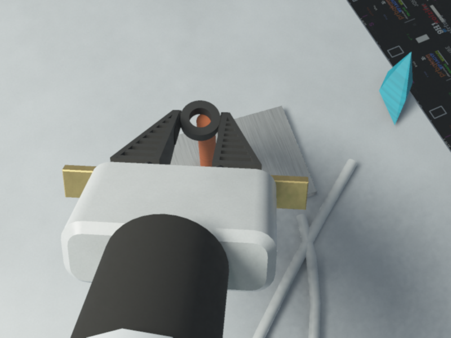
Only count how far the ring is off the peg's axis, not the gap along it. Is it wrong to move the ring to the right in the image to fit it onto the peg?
No
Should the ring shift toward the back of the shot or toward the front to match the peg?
Toward the back
